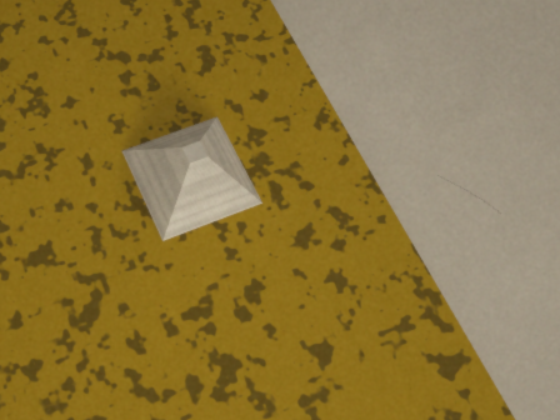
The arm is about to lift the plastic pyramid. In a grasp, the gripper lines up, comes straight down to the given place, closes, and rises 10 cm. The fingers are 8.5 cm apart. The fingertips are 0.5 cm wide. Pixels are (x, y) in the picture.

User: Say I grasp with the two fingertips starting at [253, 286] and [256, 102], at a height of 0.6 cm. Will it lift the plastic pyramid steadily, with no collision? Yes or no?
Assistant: No
